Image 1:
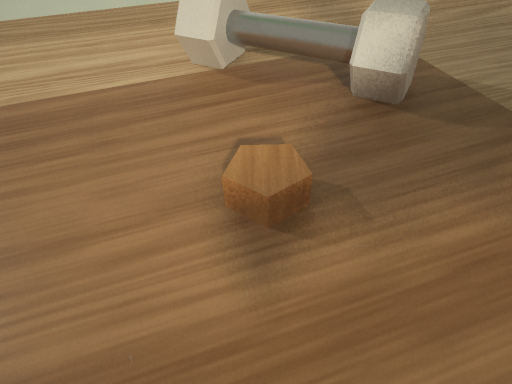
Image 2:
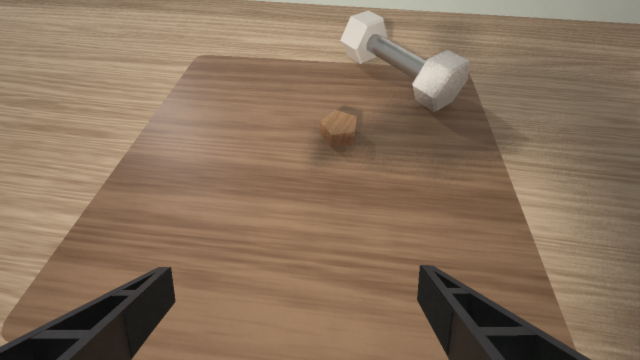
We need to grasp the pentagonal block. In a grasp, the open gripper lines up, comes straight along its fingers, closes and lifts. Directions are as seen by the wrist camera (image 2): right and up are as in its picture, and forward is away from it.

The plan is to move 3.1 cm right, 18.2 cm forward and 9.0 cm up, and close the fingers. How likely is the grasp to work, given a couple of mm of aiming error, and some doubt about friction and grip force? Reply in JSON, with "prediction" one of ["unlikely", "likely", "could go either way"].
{"prediction": "likely"}

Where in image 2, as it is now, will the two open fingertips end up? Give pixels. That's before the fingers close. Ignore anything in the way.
[291, 137] and [387, 137]

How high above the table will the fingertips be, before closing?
1.2 cm

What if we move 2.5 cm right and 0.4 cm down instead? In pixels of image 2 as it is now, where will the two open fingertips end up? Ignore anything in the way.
[232, 292] and [477, 291]

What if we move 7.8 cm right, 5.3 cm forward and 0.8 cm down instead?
[347, 264] and [515, 263]
